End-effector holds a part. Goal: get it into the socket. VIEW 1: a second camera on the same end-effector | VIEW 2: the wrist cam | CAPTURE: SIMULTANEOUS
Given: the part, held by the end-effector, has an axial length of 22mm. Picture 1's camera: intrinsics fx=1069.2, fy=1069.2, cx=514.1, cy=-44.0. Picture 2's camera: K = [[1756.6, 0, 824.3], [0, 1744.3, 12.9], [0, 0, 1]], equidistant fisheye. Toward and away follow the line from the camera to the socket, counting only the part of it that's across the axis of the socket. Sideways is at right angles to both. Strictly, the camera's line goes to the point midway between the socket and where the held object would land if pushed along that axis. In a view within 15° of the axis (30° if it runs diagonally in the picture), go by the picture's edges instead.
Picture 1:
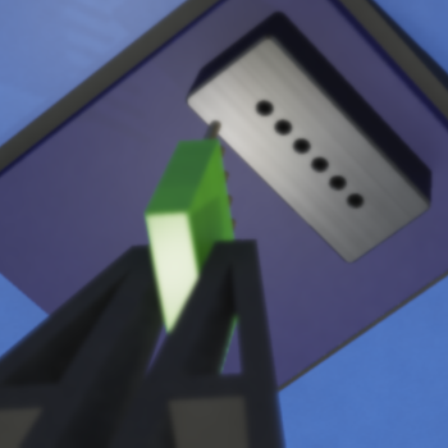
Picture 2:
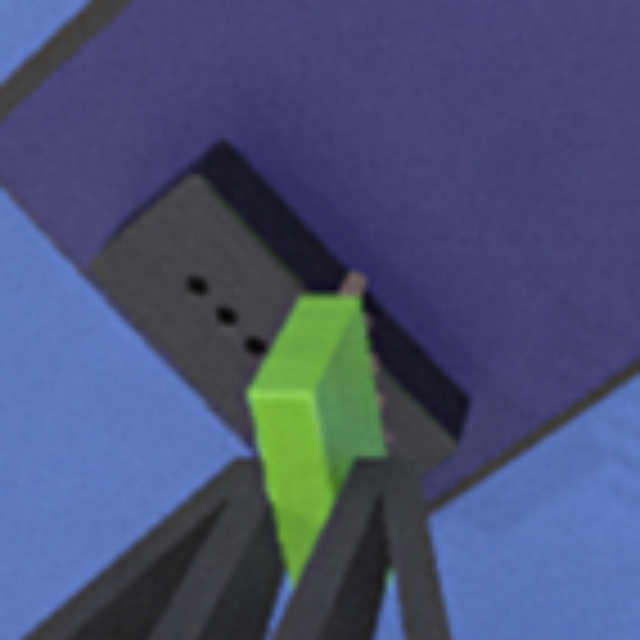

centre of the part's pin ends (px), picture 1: (225, 186)
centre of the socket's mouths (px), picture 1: (310, 155)
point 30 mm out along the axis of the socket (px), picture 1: (272, 305)
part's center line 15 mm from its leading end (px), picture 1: (197, 261)
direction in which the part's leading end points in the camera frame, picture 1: [-0.05, -0.35, 0.94]
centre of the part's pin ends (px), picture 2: (372, 380)
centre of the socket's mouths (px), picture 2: (269, 363)
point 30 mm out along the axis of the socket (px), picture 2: (160, 572)
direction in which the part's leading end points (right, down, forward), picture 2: [-0.03, -0.29, 0.96]
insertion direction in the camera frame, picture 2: [-0.02, -0.31, 0.95]
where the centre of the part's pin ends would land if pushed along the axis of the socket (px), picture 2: (384, 351)
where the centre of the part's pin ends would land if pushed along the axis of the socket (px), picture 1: (232, 166)
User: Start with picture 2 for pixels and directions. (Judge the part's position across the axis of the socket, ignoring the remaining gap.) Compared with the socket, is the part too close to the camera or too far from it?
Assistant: Too close
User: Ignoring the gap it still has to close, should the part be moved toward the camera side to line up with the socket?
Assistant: No
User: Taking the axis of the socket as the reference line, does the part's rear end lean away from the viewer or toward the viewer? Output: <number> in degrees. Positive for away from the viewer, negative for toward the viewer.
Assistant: -1
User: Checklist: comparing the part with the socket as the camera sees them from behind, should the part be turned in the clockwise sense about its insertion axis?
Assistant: No
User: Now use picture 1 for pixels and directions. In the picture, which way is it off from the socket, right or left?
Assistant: left
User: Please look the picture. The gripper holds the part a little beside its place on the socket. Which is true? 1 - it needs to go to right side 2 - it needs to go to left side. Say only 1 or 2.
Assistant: 1
